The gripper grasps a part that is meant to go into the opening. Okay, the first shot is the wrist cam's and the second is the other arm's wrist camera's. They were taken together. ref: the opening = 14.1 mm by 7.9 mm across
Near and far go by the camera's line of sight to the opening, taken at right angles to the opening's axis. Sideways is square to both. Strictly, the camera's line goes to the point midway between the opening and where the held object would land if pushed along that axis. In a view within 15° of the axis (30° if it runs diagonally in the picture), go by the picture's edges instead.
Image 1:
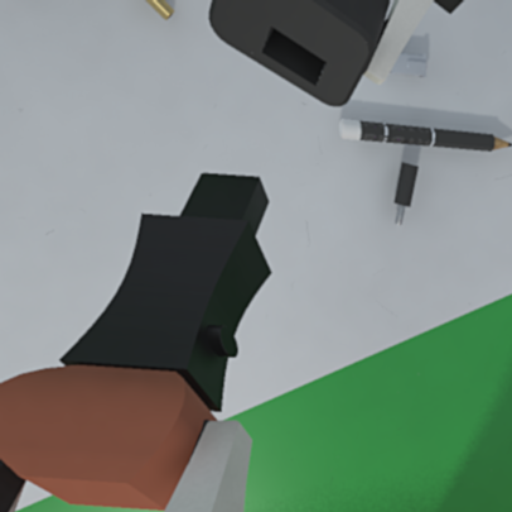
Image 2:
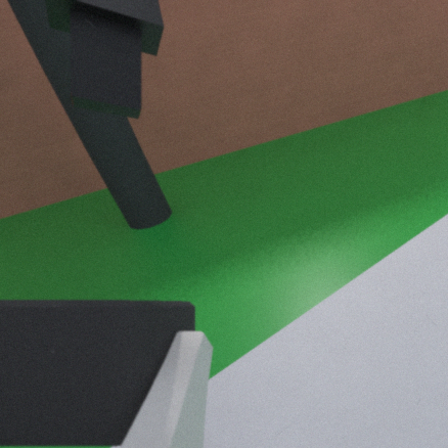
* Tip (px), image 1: [236, 186]
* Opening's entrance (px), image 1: [294, 57]
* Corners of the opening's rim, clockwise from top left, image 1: [271, 26], [327, 62], [315, 86], [261, 52]
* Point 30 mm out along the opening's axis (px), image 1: [260, 132]
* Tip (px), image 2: [107, 108]
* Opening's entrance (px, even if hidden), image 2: [88, 300]
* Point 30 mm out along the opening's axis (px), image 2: [88, 155]
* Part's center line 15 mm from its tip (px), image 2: [106, 39]
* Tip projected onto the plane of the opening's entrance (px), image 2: [107, 301]
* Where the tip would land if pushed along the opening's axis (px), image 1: [286, 75]

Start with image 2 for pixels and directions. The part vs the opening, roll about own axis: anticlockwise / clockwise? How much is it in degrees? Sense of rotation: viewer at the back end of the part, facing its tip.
Anticlockwise, 34°

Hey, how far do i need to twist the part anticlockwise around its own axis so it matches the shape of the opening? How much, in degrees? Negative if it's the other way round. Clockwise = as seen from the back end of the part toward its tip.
-34

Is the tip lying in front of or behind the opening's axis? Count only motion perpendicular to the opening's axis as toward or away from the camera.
Behind

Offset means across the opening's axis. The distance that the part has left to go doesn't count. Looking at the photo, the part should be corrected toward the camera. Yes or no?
Yes

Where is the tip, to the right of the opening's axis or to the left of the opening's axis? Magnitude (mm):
Right, 3.3 mm

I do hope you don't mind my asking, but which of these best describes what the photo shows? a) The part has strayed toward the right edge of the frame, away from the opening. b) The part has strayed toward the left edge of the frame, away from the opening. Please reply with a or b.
a

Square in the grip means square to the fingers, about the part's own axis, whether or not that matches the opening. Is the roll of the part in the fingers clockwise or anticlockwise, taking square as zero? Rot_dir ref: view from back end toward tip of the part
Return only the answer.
Clockwise
